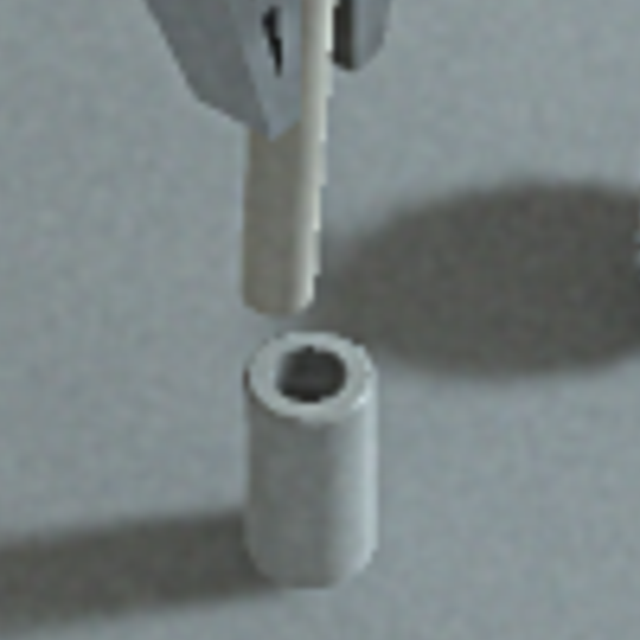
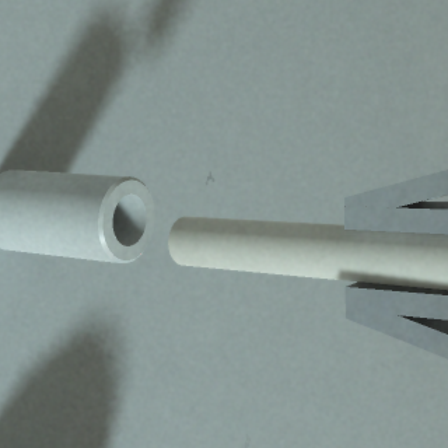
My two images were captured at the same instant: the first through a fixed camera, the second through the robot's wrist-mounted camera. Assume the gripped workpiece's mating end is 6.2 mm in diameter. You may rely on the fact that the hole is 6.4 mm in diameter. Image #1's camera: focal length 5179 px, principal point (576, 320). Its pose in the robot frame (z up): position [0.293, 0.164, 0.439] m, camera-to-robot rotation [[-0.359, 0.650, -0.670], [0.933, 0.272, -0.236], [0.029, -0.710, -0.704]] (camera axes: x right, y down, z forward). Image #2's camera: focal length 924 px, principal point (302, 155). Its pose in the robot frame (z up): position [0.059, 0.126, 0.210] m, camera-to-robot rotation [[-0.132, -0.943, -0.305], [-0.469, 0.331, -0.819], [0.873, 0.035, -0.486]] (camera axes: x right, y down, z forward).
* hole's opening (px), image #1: (309, 374)
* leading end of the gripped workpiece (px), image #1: (276, 287)
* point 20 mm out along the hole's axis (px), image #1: (307, 197)
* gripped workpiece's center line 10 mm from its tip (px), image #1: (281, 207)
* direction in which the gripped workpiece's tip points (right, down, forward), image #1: [-0.08, 0.64, 0.76]
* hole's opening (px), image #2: (130, 220)
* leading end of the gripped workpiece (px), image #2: (185, 240)
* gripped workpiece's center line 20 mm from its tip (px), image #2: (315, 250)
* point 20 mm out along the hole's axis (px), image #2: (268, 232)
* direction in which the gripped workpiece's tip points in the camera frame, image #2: [-0.82, 0.00, 0.57]
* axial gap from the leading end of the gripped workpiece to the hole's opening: 0.0040 m
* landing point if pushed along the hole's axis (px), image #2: (160, 238)
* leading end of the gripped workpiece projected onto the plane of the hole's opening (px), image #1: (277, 322)

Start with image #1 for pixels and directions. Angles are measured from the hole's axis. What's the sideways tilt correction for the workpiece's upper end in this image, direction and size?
Left, 3°

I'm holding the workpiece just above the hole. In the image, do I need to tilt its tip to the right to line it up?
Yes

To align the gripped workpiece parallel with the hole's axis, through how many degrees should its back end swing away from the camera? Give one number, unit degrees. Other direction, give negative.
5

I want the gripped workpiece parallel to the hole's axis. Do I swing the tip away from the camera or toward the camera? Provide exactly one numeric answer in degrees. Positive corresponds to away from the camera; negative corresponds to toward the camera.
-5

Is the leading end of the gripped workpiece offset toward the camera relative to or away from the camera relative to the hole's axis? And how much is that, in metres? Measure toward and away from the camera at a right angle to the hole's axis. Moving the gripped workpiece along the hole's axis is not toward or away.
0.0061 m away

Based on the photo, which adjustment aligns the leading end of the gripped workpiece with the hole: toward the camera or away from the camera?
toward
